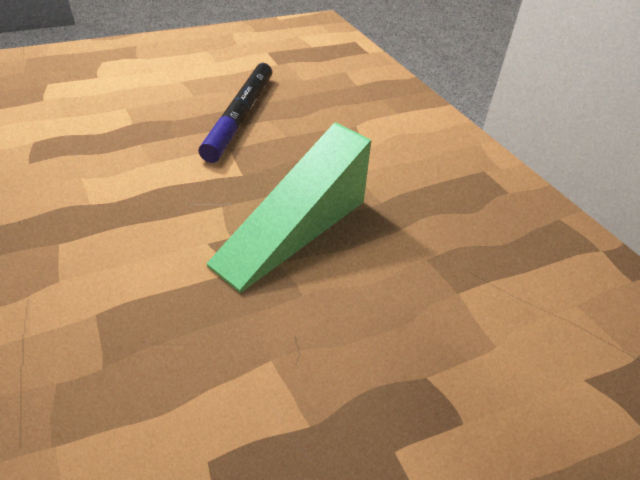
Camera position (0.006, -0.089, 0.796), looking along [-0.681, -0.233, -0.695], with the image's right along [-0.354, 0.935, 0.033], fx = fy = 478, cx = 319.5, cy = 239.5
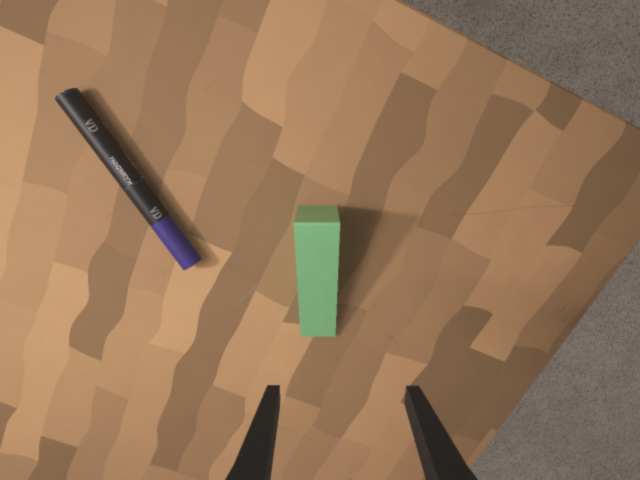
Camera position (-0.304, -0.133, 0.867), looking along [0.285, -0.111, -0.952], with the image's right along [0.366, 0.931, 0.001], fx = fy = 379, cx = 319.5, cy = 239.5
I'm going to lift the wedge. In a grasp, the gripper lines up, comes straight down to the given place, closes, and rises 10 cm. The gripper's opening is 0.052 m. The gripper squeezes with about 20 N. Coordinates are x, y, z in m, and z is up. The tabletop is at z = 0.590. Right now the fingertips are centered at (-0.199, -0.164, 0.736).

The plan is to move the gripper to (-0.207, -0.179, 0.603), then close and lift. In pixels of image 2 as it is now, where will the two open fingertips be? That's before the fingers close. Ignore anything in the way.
(275, 267) and (344, 267)

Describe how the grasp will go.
It's held firmly, and lifts cleanly.
